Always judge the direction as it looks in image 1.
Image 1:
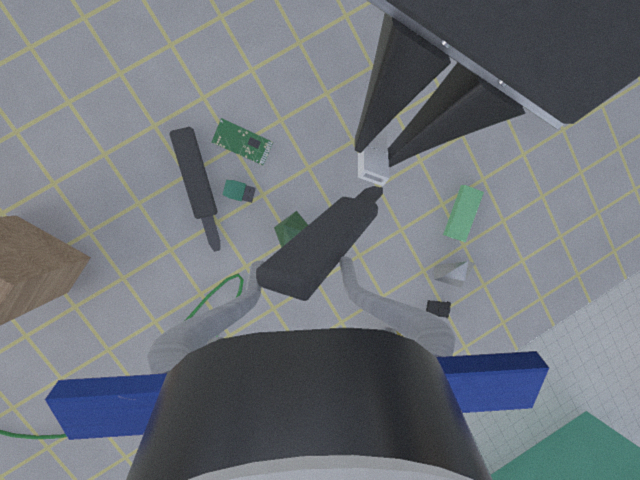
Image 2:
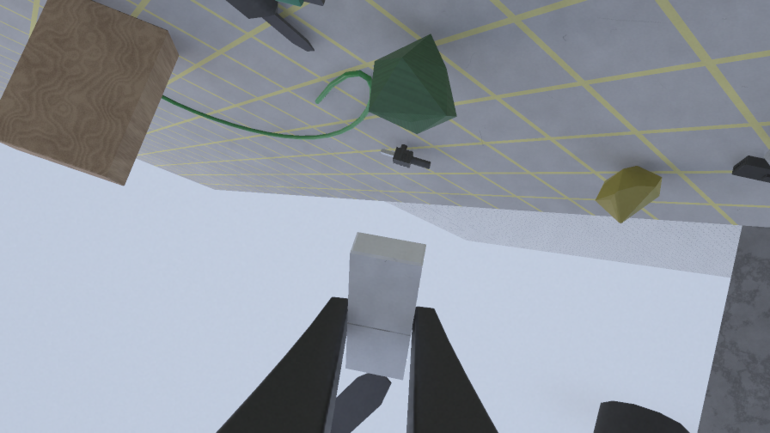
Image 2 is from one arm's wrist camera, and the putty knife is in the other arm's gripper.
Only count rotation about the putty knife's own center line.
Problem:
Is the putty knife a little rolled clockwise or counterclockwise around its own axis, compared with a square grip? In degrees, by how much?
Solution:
4° clockwise
